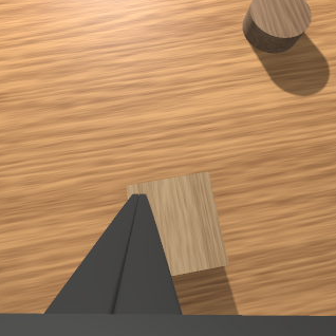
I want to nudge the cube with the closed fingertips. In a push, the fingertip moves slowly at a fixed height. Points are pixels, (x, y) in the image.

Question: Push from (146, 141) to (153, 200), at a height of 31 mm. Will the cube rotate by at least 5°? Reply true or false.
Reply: true
